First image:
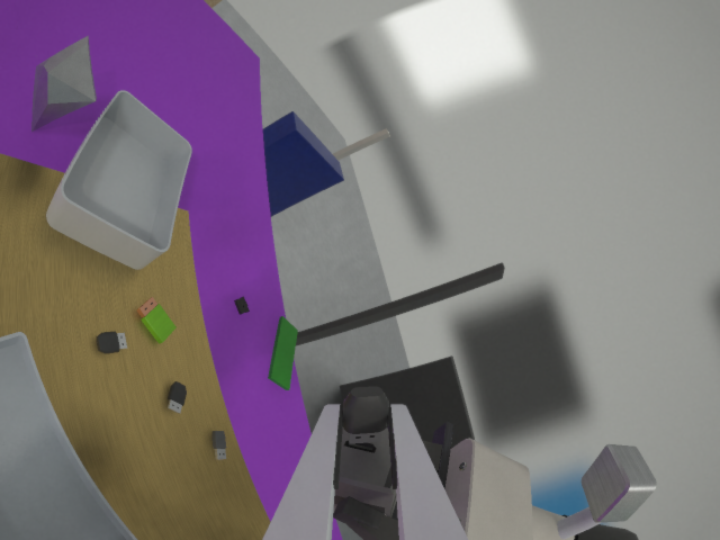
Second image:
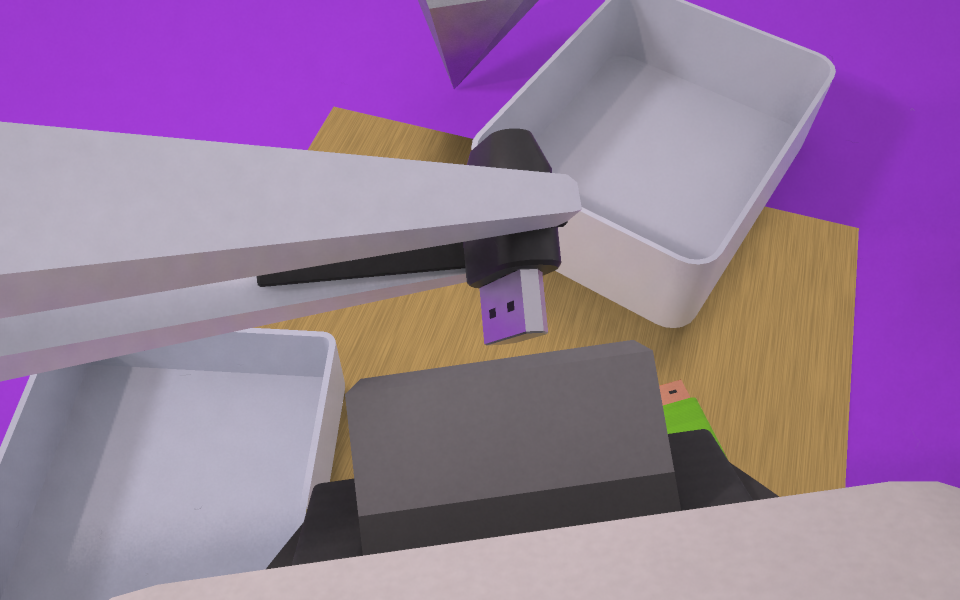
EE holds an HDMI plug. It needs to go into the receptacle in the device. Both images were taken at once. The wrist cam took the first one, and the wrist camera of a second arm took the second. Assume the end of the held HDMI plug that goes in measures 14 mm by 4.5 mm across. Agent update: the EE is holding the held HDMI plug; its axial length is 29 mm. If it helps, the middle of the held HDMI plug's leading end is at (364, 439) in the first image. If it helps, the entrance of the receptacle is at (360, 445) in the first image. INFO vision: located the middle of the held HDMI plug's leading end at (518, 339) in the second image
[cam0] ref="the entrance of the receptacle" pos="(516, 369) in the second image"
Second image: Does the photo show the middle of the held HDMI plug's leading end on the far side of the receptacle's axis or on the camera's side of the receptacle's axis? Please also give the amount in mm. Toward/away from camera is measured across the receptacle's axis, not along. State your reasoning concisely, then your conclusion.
The second image: tip at (518, 339), receptacle at (516, 369)
The first image: tip at (364, 439), receptacle at (360, 445)
Let g be the gap along the axis, d the offset away from the second image's camera, and s the offset to the right in the second image
s ≈ 0.9 mm
In the second image it looks 4.2 mm out along the axis: 1.0 g - 0.08 d = 4.2
In the first image it looks 1.7 mm across the axis (right is positive): -0.94 d + 0.33 s = 1.7
Solving: g = 4.1 mm, d = -1.5 mm
Answer: camera's side, 1.5 mm
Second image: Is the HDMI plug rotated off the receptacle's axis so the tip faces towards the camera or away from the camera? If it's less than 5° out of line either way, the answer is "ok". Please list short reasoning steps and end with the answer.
Tip at (518, 339)
20 mm back along its center line: (505, 203)
If it were straight, that would be at (498, 205)
The difference has a component of 0.8 px towards the camera
At about 1.9 px/mm, that's 0.8 / 1.9 = 0.4 mm
Its tail end leans asin(0.4 / 20) = 1° that way, so its tip points away from the camera
Answer: ok
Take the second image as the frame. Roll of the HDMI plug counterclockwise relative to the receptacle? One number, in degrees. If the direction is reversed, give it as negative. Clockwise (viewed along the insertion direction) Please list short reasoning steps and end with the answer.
Across its tip, its midline runs from (504, 339) to (532, 338)
Matched to the receptacle, that would run from (502, 340) to (534, 337)
So it's rolled about 25° counterclockwise
Answer: 25
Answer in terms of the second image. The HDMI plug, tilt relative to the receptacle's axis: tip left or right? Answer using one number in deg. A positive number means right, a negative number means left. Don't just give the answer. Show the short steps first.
Tip at (518, 339)
20 mm back along its center line: (505, 203)
If it were straight, that would be at (498, 205)
The difference has a component of 7.5 px right
At about 6.83 px/mm, that's 7.5 / 6.83 = 1.1 mm
Its tail end leans asin(1.1 / 20) = 3° that way, so its tip points left
Answer: -3
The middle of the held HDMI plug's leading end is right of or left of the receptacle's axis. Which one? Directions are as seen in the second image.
right
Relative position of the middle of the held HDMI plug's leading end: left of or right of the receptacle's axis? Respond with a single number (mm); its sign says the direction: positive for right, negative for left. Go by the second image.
0.9
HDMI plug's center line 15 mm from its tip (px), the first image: (365, 416)
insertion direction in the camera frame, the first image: [0.00, 0.94, 0.33]
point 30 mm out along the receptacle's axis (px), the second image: (487, 171)
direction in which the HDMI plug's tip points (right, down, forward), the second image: [0.09, 0.98, -0.15]
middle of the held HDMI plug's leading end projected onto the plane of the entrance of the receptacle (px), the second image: (522, 367)
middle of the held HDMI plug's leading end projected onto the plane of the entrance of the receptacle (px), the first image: (364, 444)
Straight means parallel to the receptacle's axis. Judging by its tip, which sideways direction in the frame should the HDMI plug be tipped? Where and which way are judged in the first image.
Right
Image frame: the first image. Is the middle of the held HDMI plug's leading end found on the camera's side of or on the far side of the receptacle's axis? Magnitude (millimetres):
far side, 0.4 mm
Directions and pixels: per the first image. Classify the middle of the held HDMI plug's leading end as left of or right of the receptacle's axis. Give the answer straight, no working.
right
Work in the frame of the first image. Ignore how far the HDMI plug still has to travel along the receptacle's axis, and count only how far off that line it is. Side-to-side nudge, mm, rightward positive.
-1.7 mm
